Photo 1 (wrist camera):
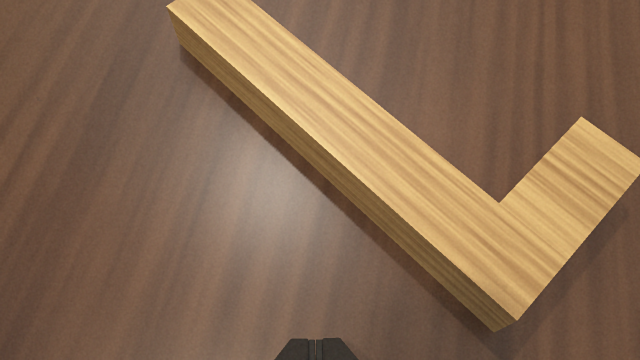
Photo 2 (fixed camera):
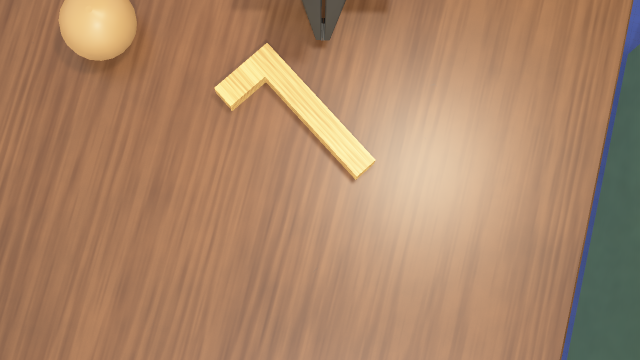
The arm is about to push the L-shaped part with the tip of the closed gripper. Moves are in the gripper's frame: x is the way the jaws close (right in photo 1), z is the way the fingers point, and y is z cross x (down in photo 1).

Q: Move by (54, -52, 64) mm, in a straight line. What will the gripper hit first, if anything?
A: The L-shaped part

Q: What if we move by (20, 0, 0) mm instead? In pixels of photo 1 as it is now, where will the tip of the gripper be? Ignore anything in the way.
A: (399, 356)

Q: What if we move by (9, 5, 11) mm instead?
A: (350, 344)
